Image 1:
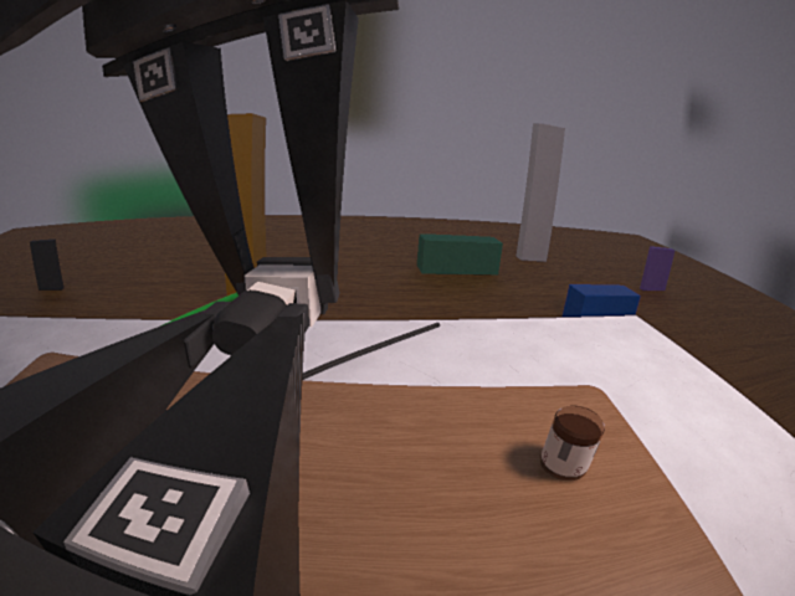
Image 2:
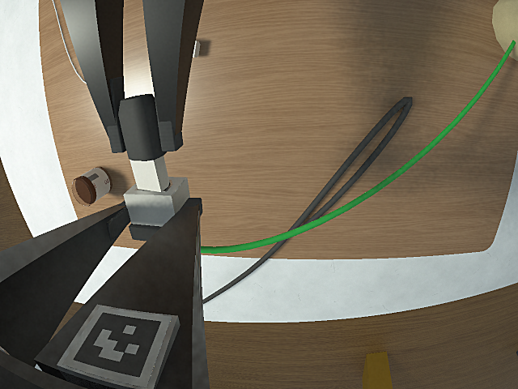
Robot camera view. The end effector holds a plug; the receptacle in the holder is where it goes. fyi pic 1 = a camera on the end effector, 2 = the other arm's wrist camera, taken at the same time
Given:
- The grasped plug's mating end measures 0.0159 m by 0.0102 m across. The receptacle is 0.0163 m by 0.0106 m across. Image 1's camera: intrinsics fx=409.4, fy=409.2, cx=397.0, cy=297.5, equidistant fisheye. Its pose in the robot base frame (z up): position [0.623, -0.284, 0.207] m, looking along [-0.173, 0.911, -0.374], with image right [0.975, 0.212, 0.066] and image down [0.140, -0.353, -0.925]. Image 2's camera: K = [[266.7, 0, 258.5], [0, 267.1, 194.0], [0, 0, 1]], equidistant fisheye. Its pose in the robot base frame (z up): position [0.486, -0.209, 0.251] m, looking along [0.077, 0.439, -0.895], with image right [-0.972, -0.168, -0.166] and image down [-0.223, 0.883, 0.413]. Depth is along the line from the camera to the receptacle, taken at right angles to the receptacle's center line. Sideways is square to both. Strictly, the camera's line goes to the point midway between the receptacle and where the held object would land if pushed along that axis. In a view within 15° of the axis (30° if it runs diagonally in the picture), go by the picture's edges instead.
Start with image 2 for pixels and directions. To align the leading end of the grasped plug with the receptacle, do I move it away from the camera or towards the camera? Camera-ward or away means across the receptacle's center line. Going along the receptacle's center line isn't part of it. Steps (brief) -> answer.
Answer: Image 2: tip at (155, 186), receptacle at (155, 185)
Image 1: tip at (274, 297), receptacle at (277, 301)
Let g be the gap along the axis, d the offset away from image 2's camera, and s the offset to the right in image 2
s ≈ -0.2 mm
In image 2 it looks -0.4 mm out along the axis: 0.92 g + 0.4 d = -0.4
In image 1 it looks -2.2 mm across the axis (right is positive): 0.97 d - 0.25 s = -2.2
Solving: g = 0.6 mm, d = -2.3 mm
Answer: away

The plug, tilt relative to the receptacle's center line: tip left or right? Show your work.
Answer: Tip at (155, 186)
30 mm back along its center line: (142, 128)
If it were straight, that would be at (145, 127)
The difference has a component of 3.2 px left
At about 2.12 px/mm, that's 3.2 / 2.12 = 1.5 mm
Its tail end leans asin(1.5 / 30) = 3° that way, so its tip points right
Answer: right

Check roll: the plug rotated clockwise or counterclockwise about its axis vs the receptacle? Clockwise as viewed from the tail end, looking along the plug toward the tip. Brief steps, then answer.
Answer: Across its tip, its midline runs from (149, 190) to (161, 181)
Matched to the receptacle, that would run from (150, 190) to (159, 181)
So it's rolled about 13° clockwise
Answer: clockwise
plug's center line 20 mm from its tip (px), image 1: (259, 313)
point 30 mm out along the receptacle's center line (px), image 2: (145, 127)
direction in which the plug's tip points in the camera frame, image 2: [0.06, 0.87, 0.49]
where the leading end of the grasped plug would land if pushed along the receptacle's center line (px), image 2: (155, 187)
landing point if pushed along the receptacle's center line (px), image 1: (275, 297)

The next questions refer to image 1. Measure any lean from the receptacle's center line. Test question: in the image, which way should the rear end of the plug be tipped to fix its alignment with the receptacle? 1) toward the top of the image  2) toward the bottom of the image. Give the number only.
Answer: 2

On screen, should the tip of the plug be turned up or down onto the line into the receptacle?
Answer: up
